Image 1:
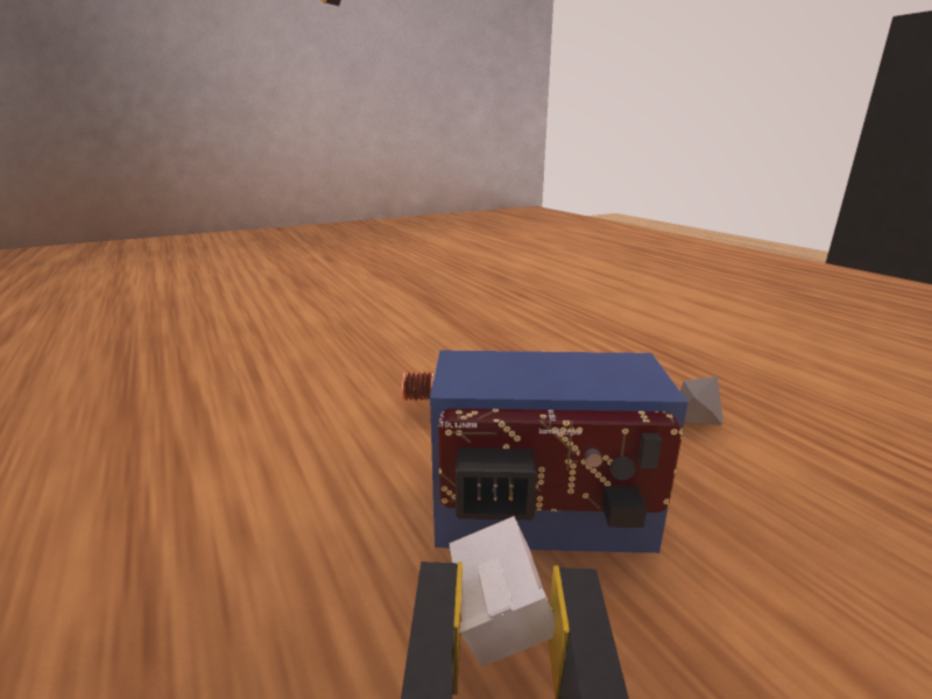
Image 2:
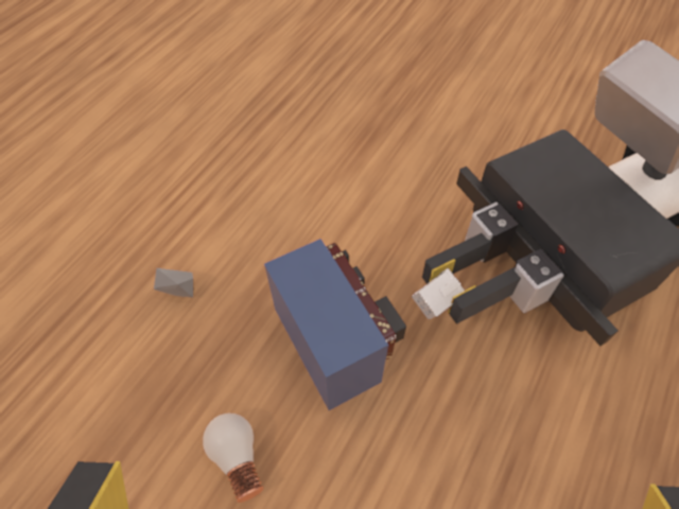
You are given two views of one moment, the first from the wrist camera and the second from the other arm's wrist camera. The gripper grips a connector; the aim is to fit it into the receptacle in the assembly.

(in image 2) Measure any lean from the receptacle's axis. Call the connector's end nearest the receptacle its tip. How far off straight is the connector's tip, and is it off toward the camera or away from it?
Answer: 5°, toward the camera
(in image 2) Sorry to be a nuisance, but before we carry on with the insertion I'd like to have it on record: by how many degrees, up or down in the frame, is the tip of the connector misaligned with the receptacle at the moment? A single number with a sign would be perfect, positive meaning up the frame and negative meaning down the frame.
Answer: -10°
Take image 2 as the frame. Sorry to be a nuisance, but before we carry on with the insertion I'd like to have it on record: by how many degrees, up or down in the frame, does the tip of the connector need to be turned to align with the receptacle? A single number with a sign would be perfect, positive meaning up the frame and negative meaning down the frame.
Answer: +10°
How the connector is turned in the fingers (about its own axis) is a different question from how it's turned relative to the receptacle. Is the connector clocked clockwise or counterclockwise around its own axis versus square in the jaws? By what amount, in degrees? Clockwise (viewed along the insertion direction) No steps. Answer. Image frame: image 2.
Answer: 23° counterclockwise
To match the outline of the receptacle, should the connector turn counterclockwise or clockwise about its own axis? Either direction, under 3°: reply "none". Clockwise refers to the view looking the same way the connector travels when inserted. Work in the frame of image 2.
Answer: clockwise
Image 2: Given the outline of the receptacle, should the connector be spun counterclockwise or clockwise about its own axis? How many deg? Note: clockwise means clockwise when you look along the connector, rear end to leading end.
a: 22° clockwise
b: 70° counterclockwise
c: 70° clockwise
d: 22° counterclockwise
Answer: a
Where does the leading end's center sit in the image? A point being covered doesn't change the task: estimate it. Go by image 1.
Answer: (489, 545)
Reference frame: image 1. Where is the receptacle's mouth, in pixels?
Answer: (495, 496)
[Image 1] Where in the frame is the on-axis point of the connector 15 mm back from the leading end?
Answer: (504, 600)
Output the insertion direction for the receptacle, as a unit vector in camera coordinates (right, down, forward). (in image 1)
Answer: [0.03, -0.39, 0.92]
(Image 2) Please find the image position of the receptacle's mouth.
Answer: (395, 317)
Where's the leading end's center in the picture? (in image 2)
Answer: (423, 306)
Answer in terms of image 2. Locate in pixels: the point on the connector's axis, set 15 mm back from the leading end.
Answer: (443, 290)
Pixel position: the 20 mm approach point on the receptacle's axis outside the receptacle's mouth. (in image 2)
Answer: (427, 300)
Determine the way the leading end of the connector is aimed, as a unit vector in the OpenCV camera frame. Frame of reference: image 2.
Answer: [-0.78, 0.52, -0.36]
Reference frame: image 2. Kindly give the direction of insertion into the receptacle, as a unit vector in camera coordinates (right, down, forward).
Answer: [-0.88, 0.40, -0.25]
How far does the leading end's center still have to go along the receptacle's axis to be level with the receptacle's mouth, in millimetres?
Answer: 17 mm
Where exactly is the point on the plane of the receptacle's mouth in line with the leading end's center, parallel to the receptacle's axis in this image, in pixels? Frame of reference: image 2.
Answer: (396, 319)
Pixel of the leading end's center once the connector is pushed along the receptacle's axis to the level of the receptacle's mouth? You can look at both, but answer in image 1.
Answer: (489, 497)
